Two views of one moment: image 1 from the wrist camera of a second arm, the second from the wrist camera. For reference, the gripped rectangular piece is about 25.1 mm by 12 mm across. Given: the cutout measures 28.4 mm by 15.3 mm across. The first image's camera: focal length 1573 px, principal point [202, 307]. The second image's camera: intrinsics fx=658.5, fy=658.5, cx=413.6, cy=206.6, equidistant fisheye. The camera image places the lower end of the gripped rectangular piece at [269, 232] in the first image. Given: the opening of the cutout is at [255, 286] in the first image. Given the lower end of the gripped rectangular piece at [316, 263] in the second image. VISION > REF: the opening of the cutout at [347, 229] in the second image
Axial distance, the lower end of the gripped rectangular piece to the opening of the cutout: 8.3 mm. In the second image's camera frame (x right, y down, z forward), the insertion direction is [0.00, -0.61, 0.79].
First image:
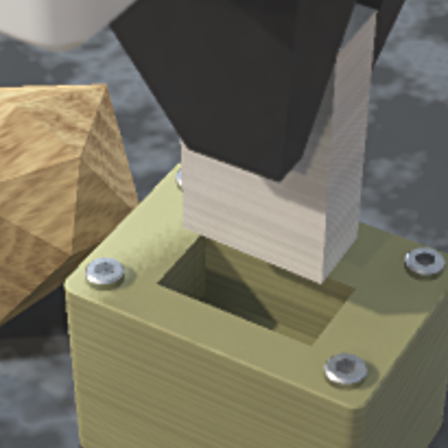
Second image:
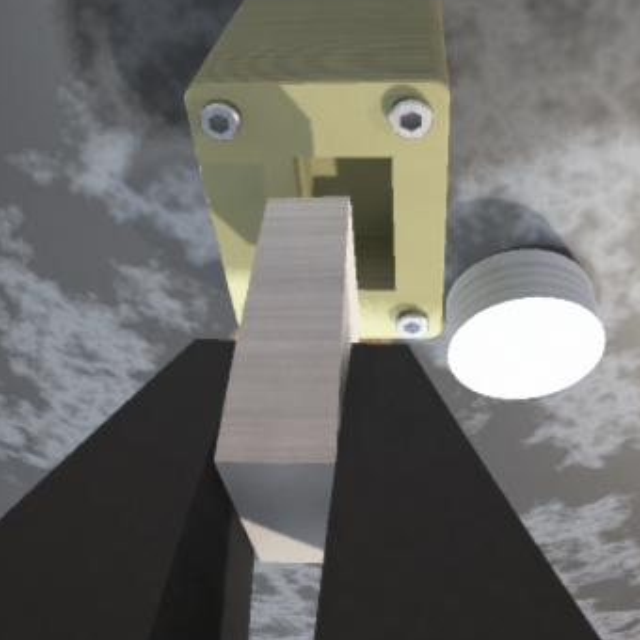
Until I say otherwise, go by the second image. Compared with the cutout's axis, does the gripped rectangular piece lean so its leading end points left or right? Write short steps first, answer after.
Leading end at [316, 263]
30 mm back along its center line: [300, 422]
If it were straight, that would be at [291, 426]
The difference has a component of 8.6 px right
At about 8.08 px/mm, that's 8.6 / 8.08 = 1.1 mm
Its tail end leans asin(1.1 / 30) = 2° that way, so its leading end points left
Final answer: Left
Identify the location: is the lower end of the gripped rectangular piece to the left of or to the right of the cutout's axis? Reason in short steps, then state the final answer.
Leading end at [316, 263], cutout at [347, 229]
Gap along the axis ≈ 8.3 mm
Pushed straight in, it lands at [322, 229]
Its miss has a component of 25.2 px left
Scale that way ≈ 6.06 px/mm
Offset = 25.2 / 6.06 = 4.2 mm
Final answer: Left
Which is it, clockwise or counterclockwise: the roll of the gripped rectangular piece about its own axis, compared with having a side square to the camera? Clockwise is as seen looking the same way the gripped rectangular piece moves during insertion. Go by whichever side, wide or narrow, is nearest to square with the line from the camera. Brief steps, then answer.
Across its leading end, its midline runs from [278, 263] to [354, 262]
Square to the camera, that would run from [278, 258] to [354, 267]
So it's rolled about 10° counterclockwise
Final answer: Counterclockwise
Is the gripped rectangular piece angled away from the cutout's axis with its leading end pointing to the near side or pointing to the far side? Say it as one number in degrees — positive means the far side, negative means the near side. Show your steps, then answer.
If it were straight, the gripped rectangular piece would be seen about 43° from end-on
It's seen about 42° from end-on
Its tail end leans 43 - 42 = 1° to the near side, so its leading end points to the far side
Final answer: 1
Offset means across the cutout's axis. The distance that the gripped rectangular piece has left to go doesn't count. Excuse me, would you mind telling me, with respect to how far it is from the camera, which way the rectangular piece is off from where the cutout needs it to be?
Too far from the camera
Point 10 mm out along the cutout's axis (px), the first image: [256, 239]
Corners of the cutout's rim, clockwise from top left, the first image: [204, 230], [356, 288], [311, 346], [156, 283]
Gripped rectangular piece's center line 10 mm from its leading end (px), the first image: [271, 185]
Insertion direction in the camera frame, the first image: [0.01, 0.73, 0.69]
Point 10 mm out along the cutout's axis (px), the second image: [342, 271]
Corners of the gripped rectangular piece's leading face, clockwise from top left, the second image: [267, 198], [349, 196], [359, 318], [288, 319]
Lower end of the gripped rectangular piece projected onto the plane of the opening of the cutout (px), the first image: [268, 270]
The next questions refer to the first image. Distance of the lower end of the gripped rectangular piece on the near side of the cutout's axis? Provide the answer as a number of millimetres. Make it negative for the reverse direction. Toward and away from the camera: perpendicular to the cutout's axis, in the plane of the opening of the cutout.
-3.7
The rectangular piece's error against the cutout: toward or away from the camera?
Away
